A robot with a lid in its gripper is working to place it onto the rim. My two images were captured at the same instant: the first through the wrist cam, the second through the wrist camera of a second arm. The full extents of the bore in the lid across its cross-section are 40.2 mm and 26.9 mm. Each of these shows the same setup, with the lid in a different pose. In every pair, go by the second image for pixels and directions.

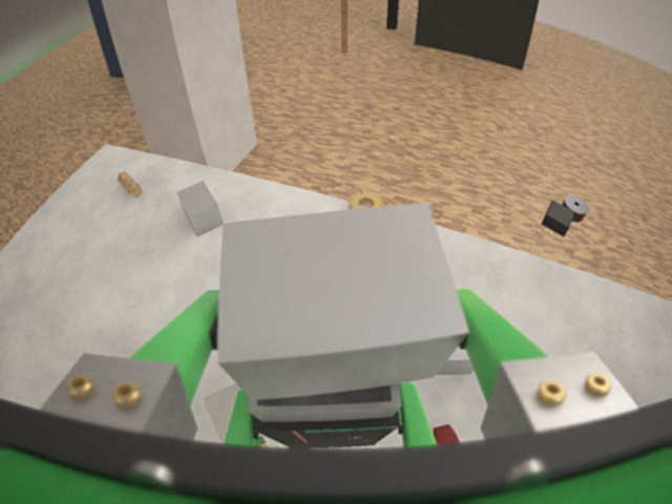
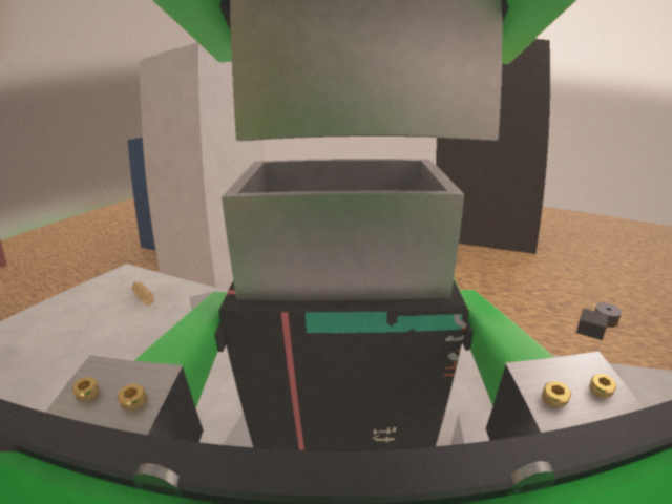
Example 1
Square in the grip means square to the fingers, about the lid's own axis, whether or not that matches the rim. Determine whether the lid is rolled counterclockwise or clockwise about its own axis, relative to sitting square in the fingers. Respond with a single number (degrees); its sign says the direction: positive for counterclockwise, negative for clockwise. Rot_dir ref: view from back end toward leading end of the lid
7
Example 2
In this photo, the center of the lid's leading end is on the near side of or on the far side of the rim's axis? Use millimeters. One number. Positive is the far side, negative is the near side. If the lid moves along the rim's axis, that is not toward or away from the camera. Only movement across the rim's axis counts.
5.3
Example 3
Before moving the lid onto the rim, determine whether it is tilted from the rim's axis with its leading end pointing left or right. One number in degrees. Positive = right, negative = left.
0
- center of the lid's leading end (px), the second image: (361, 127)

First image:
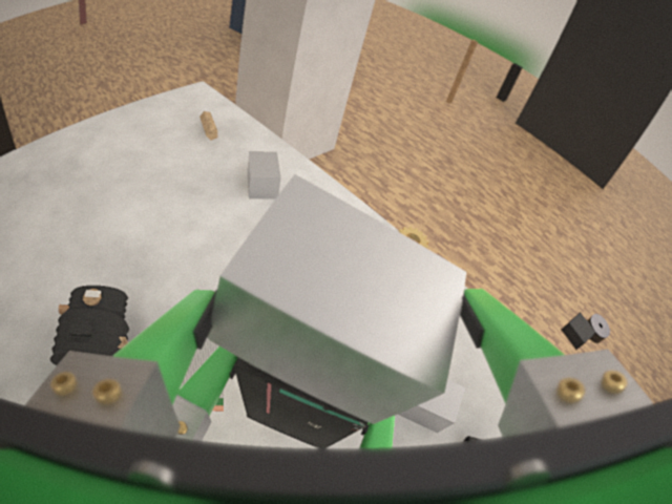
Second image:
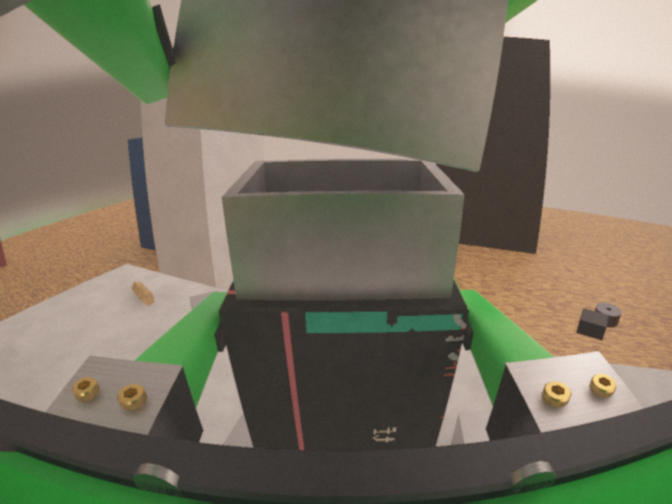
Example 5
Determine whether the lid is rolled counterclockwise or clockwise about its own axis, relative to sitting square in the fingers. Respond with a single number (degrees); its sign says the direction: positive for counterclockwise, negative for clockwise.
-21
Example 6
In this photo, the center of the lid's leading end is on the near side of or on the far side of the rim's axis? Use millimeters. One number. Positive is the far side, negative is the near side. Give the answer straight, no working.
-6.0
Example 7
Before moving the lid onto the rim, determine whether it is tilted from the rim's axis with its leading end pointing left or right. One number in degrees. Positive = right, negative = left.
-10
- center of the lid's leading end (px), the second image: (324, 136)

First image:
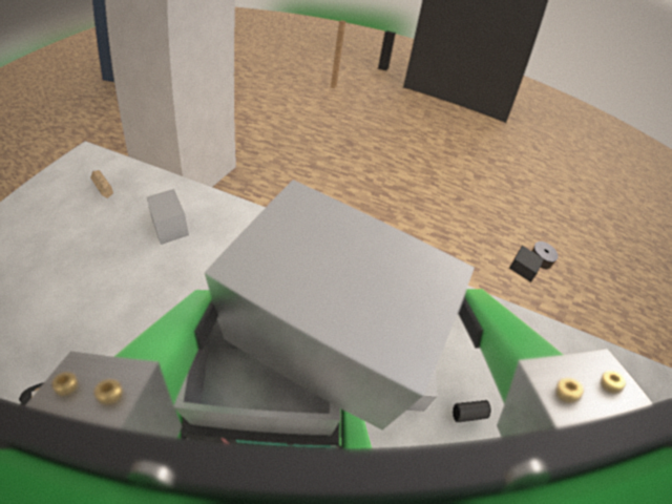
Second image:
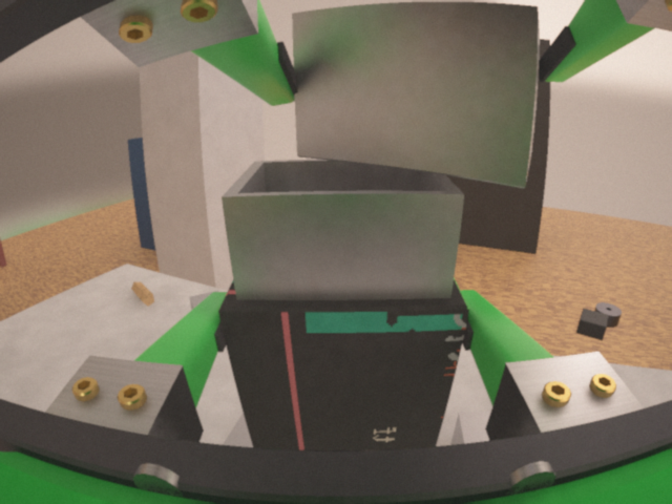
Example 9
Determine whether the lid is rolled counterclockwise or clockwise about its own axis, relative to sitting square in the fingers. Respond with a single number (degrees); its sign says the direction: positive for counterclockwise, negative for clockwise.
-29
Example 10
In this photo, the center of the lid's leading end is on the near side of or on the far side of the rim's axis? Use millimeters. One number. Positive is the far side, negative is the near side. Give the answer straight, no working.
9.7
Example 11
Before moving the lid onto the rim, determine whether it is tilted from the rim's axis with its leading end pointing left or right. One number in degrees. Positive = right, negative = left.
0
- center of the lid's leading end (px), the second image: (424, 154)

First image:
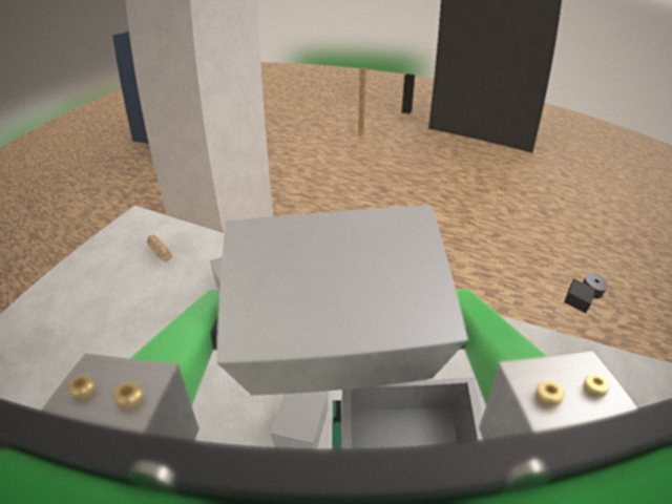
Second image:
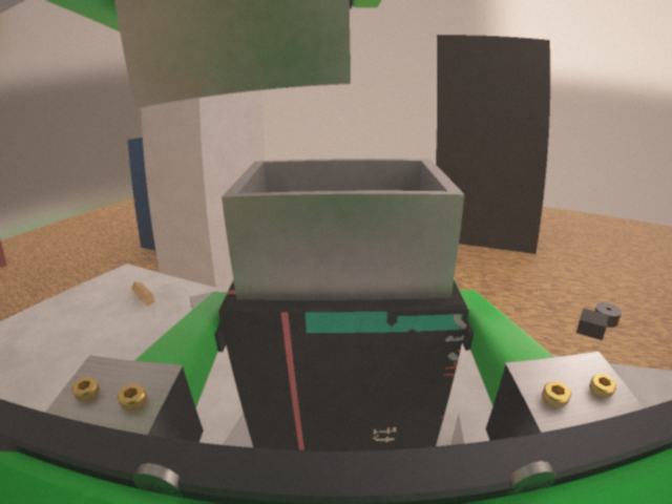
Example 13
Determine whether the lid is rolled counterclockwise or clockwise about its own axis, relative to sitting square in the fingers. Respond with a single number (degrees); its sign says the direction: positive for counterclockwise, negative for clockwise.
5
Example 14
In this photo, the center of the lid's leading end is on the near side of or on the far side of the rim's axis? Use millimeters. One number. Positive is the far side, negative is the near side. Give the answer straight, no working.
20.6
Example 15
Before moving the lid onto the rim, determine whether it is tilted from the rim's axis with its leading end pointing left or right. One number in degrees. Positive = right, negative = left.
2
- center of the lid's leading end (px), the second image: (247, 77)

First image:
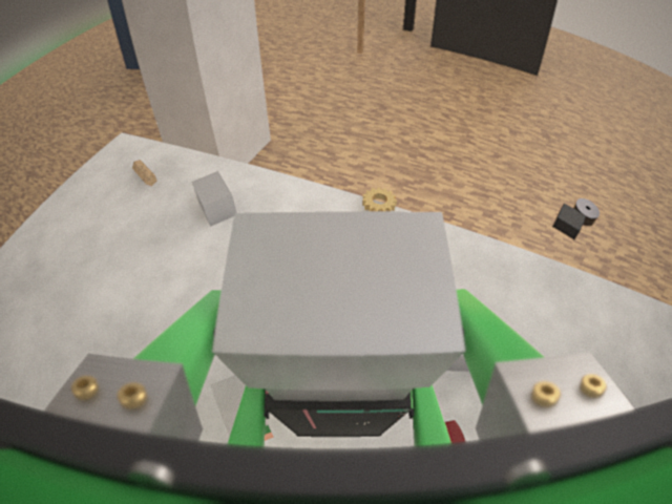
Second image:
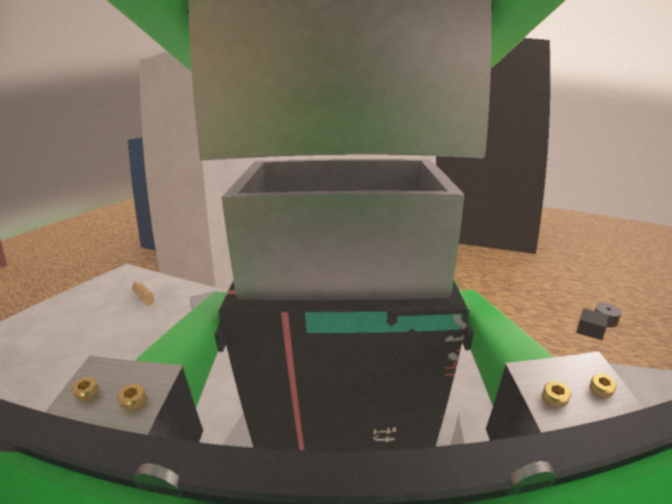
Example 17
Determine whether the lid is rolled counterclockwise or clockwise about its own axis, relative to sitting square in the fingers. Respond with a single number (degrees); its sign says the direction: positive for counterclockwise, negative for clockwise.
0
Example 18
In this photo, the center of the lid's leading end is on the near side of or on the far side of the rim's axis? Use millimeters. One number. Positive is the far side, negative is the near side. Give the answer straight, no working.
0.0
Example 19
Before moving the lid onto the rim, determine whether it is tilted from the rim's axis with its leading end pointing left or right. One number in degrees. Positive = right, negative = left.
0
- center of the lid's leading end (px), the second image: (342, 138)

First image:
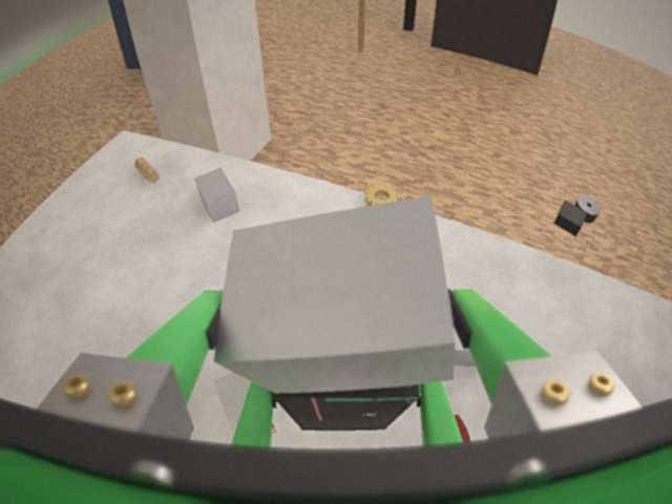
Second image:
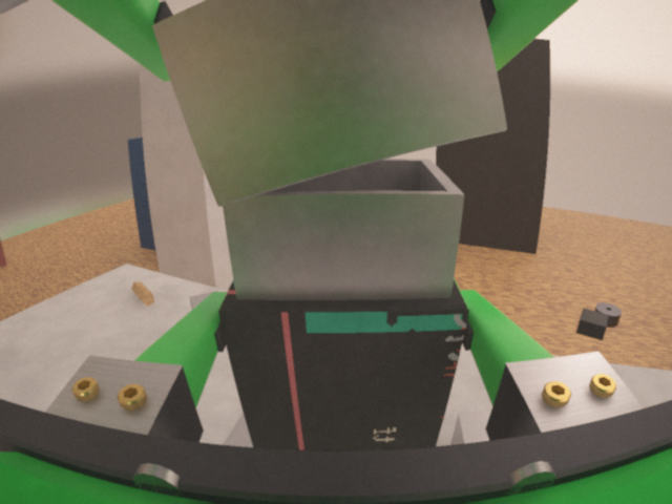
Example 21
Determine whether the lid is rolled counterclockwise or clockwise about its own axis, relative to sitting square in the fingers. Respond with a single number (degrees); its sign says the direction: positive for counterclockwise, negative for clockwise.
0
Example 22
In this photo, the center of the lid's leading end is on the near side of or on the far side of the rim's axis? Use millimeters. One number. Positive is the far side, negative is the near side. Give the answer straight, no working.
-3.4
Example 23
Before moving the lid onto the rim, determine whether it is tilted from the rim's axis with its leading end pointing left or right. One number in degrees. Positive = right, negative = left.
15
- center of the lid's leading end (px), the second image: (357, 146)
